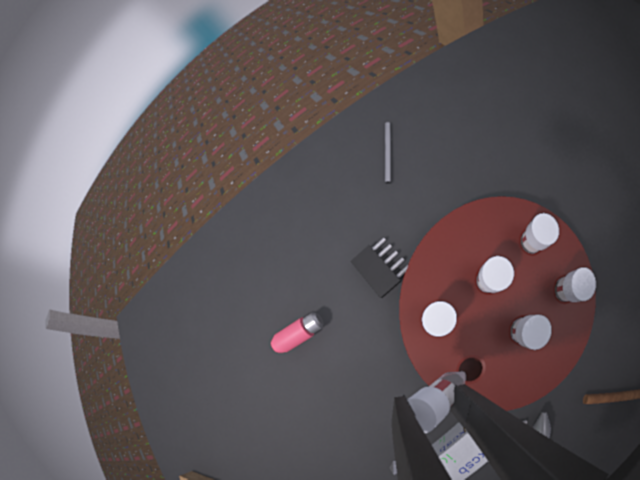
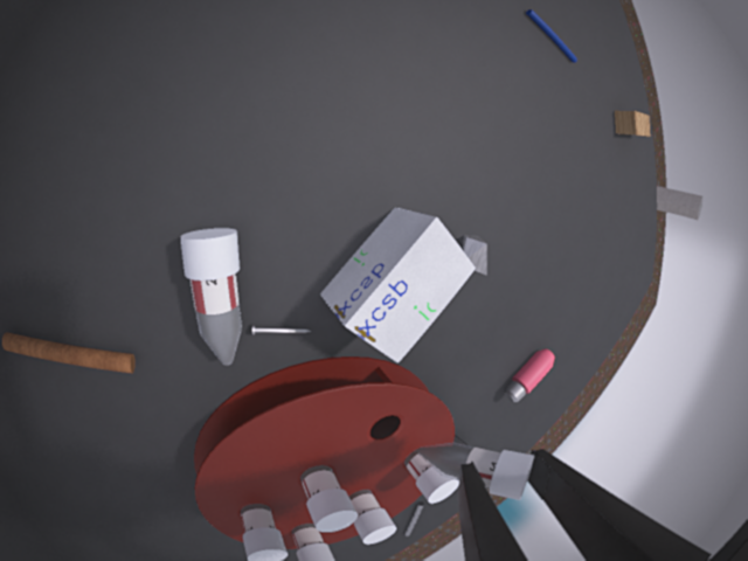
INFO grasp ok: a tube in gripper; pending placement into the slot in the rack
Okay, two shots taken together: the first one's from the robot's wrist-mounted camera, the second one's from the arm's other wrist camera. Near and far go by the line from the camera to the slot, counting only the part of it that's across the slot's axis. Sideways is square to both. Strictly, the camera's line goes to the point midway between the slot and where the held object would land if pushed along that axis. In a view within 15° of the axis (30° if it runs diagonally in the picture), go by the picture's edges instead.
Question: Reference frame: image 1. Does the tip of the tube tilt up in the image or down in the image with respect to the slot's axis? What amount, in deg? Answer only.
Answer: up, 11°
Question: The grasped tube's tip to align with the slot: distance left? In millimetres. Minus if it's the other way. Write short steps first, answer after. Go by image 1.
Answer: Tip at [462, 374], slot at [470, 369]
Gap along the axis ≈ 19.6 mm
Pushed straight in, it lands at [459, 368]
Its miss has a component of 11.5 px left
Scale that way ≈ 1.38 px/mm
Offset = 11.5 / 1.38 = 8.3 mm
Final answer: -8.3
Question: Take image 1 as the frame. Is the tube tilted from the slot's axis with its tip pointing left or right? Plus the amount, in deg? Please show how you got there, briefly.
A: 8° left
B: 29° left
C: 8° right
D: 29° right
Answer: Tip at [462, 374]
50 mm back along its center line: [421, 413]
If it were straight, that would be at [472, 397]
The difference has a component of 49.8 px left
At about 2.07 px/mm, that's 49.8 / 2.07 = 24.1 mm
Its back end leans asin(24.1 / 50) = 29° that way, so its tip points right
Final answer: D
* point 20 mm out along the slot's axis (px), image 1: [474, 375]
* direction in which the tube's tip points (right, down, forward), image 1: [0.79, 0.02, 0.62]
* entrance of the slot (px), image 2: [386, 429]
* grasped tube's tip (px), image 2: [419, 450]
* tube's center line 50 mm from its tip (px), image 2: [520, 476]
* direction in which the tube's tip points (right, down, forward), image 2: [-0.80, -0.01, 0.60]
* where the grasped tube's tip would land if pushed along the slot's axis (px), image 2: [400, 425]
